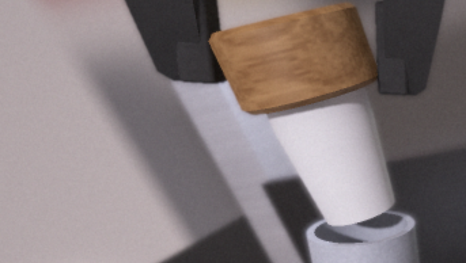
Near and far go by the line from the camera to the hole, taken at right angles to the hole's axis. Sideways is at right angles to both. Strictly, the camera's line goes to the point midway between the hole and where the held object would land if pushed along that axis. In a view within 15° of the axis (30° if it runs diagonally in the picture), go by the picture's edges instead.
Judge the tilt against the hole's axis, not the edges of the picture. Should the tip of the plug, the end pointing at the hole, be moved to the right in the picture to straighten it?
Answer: No

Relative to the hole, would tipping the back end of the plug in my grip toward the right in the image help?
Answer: Yes
